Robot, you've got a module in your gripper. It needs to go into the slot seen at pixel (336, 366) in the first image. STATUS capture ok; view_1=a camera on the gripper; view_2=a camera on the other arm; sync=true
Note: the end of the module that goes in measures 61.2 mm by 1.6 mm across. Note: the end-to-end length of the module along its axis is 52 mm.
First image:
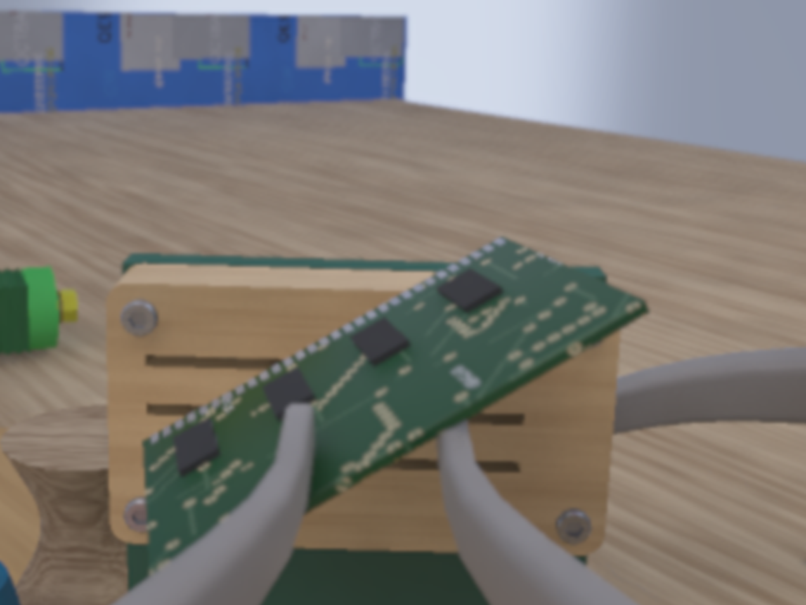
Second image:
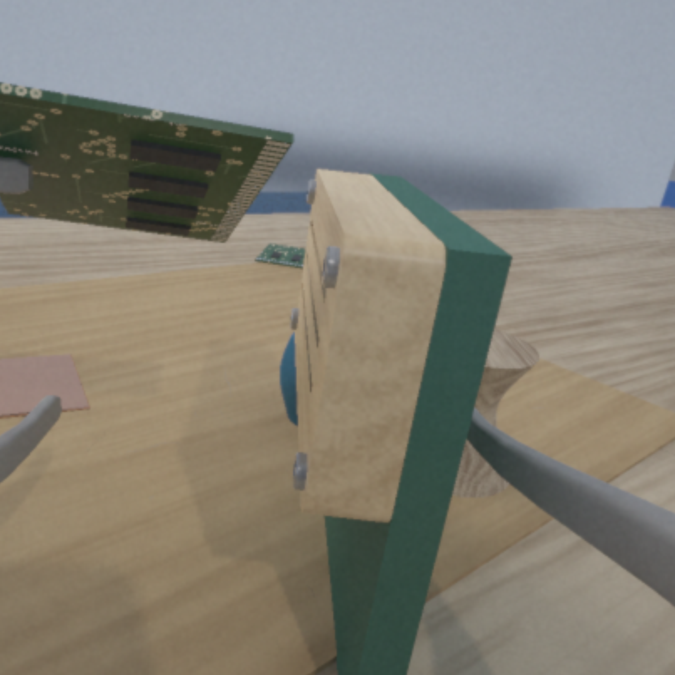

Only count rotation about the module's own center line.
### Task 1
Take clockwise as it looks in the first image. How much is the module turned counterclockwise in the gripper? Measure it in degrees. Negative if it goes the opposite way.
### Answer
28
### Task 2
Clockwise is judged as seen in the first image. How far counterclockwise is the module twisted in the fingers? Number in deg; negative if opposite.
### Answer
28
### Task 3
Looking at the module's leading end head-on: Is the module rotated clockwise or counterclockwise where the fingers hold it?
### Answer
clockwise
